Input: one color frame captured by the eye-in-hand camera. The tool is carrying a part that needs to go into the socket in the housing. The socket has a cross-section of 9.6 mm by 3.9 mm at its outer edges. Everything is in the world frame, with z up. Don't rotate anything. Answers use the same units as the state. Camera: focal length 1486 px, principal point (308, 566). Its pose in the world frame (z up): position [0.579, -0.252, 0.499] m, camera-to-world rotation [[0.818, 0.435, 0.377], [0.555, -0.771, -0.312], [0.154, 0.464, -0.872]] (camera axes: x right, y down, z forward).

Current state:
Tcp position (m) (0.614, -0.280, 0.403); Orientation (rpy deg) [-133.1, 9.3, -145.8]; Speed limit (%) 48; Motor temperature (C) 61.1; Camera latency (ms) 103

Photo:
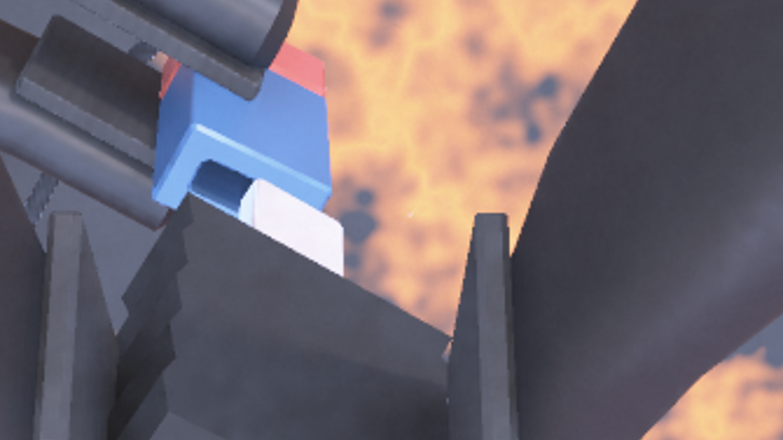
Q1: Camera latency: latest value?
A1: 103 ms
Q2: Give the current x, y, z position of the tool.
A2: (0.614, -0.280, 0.403)
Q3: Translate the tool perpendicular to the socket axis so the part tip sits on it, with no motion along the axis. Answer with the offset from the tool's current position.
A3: (0.000, -0.007, -0.002)
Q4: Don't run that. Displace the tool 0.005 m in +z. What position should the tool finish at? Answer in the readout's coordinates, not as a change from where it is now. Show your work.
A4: Now at (0.614, -0.280, 0.403)
Move by (0.000, 0.000, 0.005)
x: 0.614 + 0.000 = 0.614
y: -0.280 + 0.000 = -0.280
z: 0.403 + 0.005 = 0.408
Answer: (0.614, -0.280, 0.408)
